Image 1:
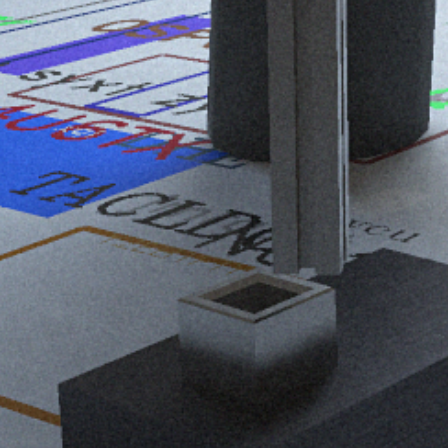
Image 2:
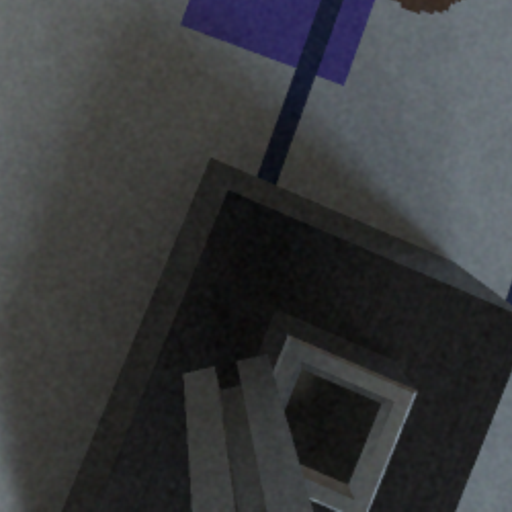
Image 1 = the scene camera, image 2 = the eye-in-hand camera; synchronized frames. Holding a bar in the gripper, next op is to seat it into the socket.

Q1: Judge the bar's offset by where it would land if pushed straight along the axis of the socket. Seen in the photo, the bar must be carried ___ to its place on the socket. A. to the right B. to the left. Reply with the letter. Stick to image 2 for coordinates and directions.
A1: A
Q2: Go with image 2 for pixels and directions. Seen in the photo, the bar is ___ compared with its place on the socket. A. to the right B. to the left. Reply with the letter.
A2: B
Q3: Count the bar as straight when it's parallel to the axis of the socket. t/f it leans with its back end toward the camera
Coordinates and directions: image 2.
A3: false
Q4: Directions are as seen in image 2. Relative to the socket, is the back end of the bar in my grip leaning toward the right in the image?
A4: No
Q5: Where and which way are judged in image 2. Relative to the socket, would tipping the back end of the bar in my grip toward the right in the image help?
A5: Yes
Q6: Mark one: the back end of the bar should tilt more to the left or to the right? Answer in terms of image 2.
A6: right
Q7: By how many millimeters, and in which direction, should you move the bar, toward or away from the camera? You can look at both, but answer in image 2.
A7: 8.7 mm away from the camera
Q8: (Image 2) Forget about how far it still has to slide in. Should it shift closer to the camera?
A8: No
